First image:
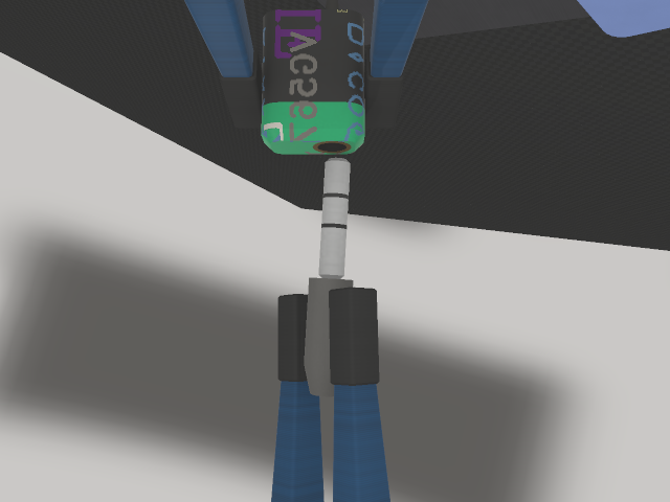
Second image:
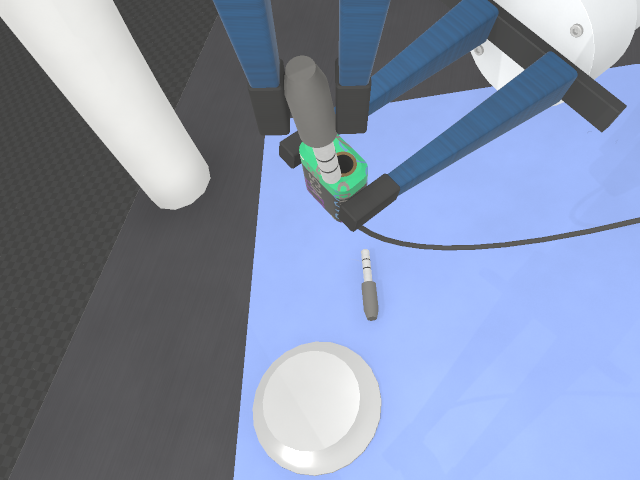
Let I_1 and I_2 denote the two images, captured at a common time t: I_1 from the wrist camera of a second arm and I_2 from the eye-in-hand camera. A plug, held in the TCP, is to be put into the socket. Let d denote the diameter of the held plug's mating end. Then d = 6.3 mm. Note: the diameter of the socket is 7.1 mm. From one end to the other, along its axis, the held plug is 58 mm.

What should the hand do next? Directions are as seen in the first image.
Swing the plug's rear end 3° right and 4° towards the camera, pivoting on its tip. Shift the plug 1.4 mm left and 6.0 mm towards the camera. Then slide it straight in.
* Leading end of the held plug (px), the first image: [337, 159]
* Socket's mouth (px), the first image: [332, 147]
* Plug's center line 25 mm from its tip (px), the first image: [332, 258]
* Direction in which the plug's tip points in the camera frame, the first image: [0.06, -1.00, 0.06]
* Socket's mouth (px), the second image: [342, 164]
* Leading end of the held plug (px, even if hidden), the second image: [332, 176]
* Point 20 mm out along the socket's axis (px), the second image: [341, 133]
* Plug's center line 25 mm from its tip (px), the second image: [321, 139]
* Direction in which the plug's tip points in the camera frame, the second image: [0.15, 0.32, 0.94]
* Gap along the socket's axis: 1.3 mm
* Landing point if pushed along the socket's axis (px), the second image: [332, 178]
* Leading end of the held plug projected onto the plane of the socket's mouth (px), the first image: [337, 154]
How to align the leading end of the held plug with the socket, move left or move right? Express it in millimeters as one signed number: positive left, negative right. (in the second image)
-3.8
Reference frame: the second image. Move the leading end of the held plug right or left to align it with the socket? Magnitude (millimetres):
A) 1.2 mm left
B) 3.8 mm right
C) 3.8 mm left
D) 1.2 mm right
B
